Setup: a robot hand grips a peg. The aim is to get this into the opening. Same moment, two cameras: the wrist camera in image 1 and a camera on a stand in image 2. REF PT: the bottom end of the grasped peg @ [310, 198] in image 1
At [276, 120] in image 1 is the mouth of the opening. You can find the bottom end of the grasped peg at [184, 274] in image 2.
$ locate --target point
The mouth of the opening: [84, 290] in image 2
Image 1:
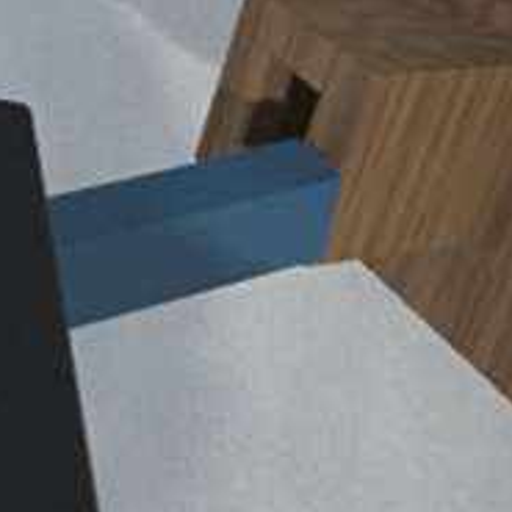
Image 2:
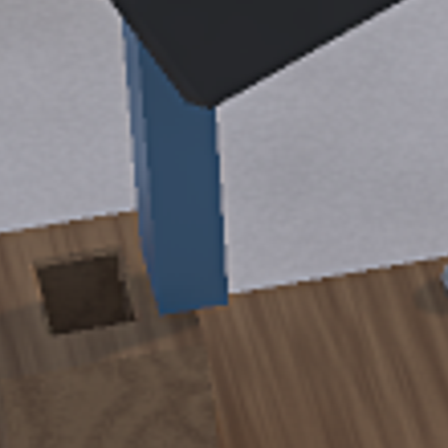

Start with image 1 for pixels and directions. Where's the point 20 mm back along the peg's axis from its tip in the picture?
[96, 253]

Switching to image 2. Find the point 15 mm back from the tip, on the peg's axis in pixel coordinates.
[173, 127]

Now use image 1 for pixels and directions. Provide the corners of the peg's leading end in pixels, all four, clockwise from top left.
[298, 138], [343, 176], [323, 259], [279, 218]

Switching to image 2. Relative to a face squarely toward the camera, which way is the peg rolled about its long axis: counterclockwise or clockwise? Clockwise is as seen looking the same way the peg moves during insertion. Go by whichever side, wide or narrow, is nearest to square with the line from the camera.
Counterclockwise

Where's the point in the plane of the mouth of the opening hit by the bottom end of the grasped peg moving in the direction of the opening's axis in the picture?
[186, 291]

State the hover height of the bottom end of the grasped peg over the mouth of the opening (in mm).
1.6 mm

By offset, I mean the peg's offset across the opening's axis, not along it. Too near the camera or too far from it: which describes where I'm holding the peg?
Too near the camera.

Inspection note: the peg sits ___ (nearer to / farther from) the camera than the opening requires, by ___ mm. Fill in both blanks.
Nearer to, 1.7 mm

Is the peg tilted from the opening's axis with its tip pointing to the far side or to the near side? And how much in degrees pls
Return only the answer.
Far side, 6.5 degrees

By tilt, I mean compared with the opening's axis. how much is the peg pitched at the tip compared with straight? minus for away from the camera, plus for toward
-6.5°

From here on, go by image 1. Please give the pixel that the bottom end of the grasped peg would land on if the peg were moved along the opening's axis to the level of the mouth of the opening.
[325, 196]

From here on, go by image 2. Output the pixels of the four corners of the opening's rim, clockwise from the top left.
[34, 263], [117, 248], [135, 317], [51, 332]

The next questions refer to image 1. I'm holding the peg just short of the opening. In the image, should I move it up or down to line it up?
up

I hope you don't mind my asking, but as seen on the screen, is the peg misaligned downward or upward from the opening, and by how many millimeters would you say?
Downward, 6.4 mm
